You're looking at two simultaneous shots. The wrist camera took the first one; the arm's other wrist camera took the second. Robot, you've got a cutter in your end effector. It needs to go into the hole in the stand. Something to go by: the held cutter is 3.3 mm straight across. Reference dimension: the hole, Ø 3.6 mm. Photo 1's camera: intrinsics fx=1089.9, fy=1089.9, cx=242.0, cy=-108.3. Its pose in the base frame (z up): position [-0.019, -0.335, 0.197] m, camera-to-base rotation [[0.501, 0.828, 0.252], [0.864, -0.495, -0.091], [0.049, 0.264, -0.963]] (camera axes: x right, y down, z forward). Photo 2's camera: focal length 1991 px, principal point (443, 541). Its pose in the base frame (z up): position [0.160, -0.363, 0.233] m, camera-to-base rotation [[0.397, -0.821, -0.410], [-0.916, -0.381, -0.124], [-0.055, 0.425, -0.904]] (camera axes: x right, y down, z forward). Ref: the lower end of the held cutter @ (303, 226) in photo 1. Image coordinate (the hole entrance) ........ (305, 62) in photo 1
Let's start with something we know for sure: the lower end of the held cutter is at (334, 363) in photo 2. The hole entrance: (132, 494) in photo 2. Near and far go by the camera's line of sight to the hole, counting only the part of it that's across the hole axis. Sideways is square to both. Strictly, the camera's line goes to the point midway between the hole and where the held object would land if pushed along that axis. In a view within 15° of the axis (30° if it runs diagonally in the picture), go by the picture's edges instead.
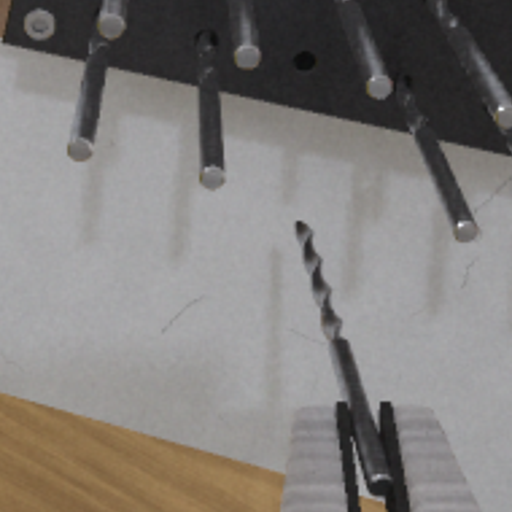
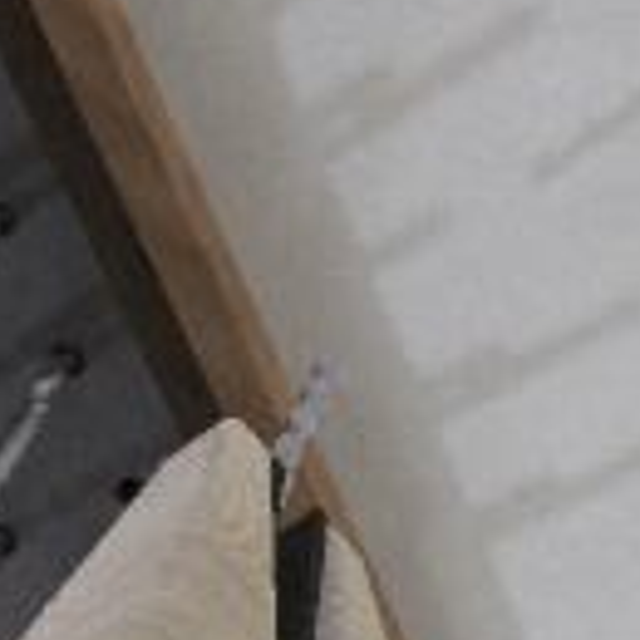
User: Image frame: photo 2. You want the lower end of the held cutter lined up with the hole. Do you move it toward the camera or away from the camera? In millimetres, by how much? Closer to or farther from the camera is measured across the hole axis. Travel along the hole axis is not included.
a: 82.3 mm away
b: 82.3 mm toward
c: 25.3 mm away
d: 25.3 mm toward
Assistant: c
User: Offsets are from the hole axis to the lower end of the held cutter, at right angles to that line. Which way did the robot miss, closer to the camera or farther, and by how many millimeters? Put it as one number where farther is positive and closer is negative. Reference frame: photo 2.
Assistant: -25.3 mm
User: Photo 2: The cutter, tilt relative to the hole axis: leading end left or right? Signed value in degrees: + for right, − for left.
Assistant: 4
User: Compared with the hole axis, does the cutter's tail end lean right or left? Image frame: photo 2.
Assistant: Left
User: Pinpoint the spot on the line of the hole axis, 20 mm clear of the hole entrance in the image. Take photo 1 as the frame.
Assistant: (318, 117)
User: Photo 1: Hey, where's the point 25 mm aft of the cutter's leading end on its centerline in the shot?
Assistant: (329, 313)
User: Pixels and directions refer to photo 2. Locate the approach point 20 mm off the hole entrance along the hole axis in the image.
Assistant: (95, 571)
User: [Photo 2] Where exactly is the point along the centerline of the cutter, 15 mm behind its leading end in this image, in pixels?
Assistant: (310, 410)
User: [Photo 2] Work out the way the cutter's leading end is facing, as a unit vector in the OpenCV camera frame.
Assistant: [0.11, -0.40, 0.91]
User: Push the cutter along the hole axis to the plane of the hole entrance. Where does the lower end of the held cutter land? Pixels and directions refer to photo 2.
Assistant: (336, 354)
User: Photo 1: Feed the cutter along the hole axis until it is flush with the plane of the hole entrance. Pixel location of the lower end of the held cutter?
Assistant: (301, 217)
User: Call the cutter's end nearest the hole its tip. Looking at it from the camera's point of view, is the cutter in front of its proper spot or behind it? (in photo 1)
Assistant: behind
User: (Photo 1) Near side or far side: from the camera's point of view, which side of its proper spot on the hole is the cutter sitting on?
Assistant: Far side
